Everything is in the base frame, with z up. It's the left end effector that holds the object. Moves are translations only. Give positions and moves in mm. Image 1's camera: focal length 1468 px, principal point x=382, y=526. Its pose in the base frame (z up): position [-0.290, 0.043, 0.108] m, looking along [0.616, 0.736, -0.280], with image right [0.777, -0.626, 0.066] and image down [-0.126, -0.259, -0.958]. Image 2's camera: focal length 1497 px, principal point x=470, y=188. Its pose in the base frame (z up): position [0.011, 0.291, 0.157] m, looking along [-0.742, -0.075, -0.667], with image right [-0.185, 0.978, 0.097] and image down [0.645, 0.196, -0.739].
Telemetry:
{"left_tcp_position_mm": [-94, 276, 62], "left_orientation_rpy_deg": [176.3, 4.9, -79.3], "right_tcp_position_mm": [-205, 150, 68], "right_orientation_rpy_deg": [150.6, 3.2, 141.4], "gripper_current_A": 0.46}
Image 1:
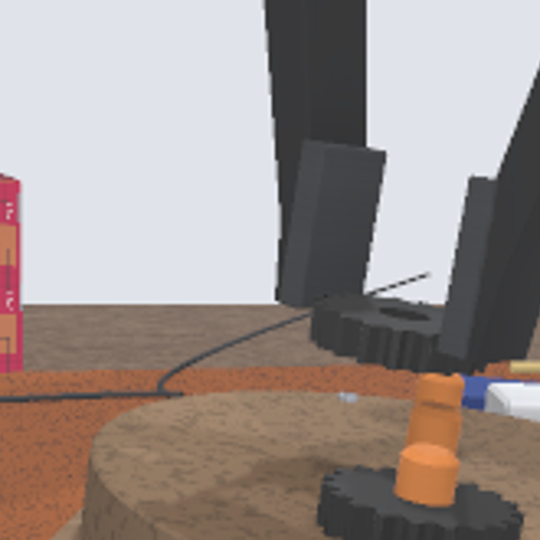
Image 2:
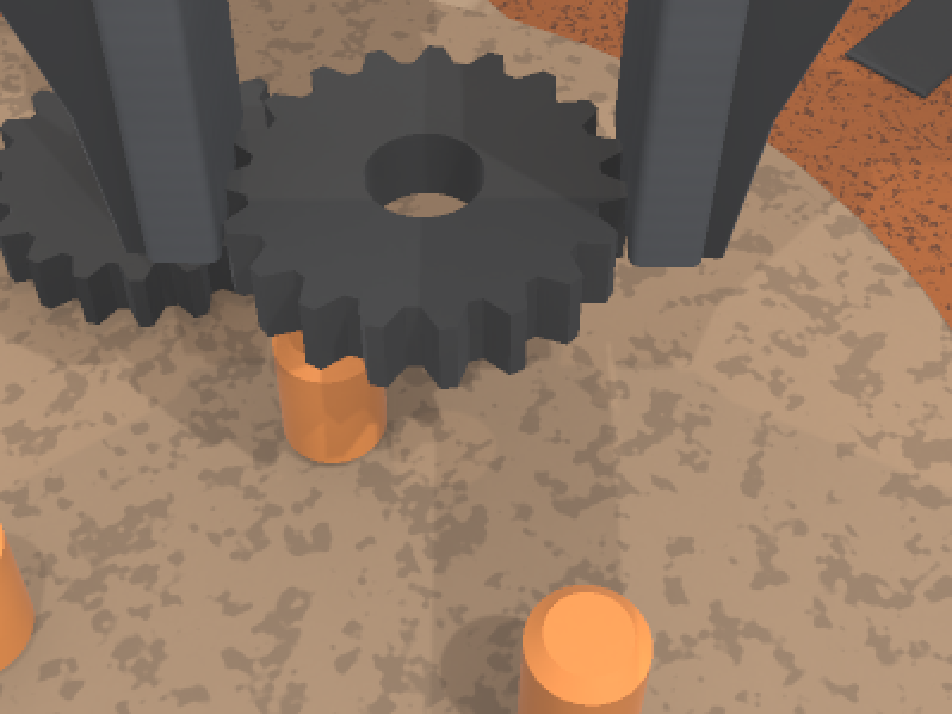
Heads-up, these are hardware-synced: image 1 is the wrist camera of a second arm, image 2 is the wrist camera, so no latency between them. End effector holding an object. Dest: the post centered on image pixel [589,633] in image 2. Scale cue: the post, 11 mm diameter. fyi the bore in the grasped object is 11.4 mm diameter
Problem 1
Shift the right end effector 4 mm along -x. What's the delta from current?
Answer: [-4, 0, 0]
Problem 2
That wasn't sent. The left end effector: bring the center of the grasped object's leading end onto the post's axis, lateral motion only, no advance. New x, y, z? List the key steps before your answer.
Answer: Now at [-94, 276, 62]
Move by [33, 21, -1]
x: -94 + 33 = -61
y: 276 + 21 = 297
z: 62 - 1 = 61
Answer: [-61, 297, 61]
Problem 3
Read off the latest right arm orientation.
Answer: [150.6, 3.2, 141.4]
